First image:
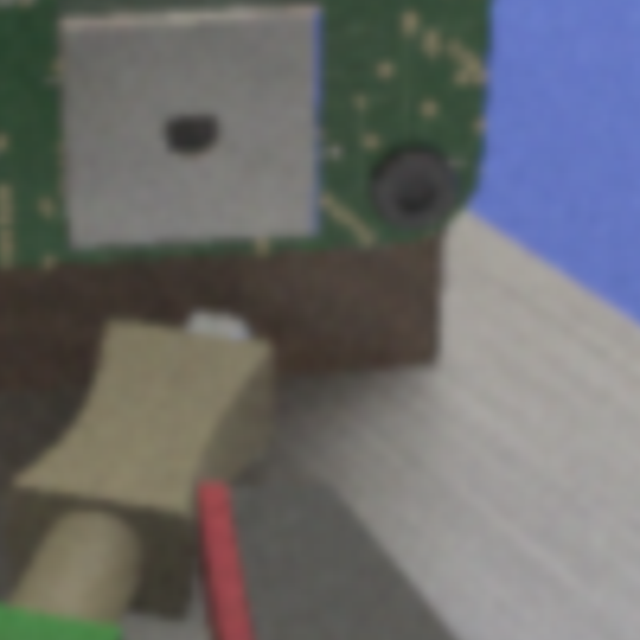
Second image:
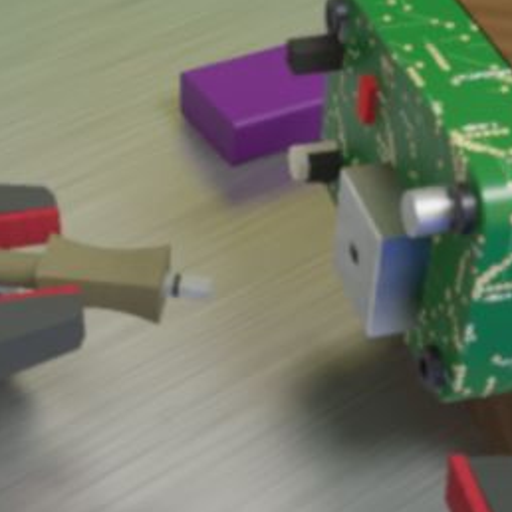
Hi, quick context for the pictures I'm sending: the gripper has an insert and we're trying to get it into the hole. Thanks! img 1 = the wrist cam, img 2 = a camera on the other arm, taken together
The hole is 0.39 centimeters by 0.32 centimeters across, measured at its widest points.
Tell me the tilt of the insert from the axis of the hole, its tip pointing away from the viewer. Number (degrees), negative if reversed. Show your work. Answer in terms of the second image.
If it were straight, the insert would be seen about 80° from end-on
It's seen about 96° from end-on
Its tail end leans 96 - 80 = 16° away from the viewer, so its tip points toward the viewer
Final answer: -16

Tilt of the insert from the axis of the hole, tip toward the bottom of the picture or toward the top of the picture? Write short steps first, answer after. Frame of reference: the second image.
Tip at (210,289)
20 mm back along its center line: (76,275)
If it were straight, that would be at (74,308)
The difference has a component of 32.8 px toward the top of the picture
At about 6.88 px/mm, that's 32.8 / 6.88 = 4.8 mm
Its tail end leans asin(4.8 / 20) = 14° that way, so its tip points toward the bottom of the picture
Final answer: down

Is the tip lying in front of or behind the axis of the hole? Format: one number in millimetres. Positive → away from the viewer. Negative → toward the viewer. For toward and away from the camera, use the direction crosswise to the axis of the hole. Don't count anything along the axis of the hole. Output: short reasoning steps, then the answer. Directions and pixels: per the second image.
The second image: tip at (210,289), hole at (353,252)
The first image: tip at (219,329), hole at (192,133)
Let g be the gap along the axis, d the offset away from the second image's camera, and s the offset downward in the second image
s ≈ 2.2 mm
In the second image it looks 21.1 mm out along the axis: 0.96 g + 0.29 d = 21.1
In the first image it looks -0.8 mm across the axis (right is positive): -0.87 d + 0.5 s = -0.8
Solving: g = 21.3 mm, d = 2.2 mm
Final answer: 2.2

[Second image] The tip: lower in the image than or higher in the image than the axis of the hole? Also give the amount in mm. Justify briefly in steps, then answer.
Tip at (210,289), hole at (353,252)
Gap along the axis ≈ 21.5 mm
Pushed straight in, it lands at (351,268)
Its miss has a component of 15.0 px toward the bottom of the picture
Scale that way ≈ 6.83 px/mm
Offset = 15.0 / 6.83 = 2.2 mm
Final answer: 2.2 mm lower
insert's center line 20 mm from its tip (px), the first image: (122,506)
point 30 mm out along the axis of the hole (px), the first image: (237,360)
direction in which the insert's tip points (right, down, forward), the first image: [0.32, -0.51, 0.80]
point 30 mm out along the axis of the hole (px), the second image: (152,282)
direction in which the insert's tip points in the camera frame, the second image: [0.98, 0.11, -0.14]
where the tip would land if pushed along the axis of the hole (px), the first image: (189,172)
